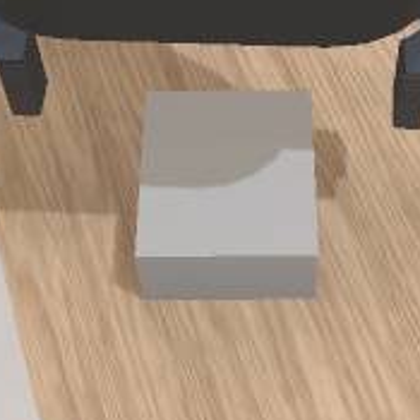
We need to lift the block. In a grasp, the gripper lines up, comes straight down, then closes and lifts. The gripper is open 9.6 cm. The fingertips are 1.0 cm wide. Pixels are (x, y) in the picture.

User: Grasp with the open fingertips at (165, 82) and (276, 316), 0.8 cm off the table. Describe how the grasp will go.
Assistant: It's held firmly, and lifts cleanly.
